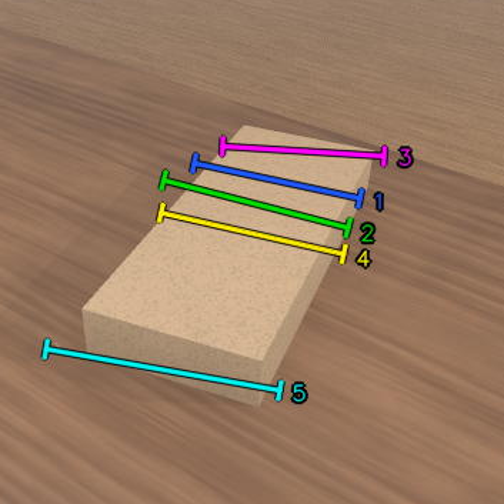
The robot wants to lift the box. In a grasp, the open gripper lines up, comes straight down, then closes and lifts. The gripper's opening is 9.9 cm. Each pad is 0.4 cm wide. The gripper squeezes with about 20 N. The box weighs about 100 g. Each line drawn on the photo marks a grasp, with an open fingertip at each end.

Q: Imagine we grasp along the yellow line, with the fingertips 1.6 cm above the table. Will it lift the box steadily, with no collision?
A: Yes
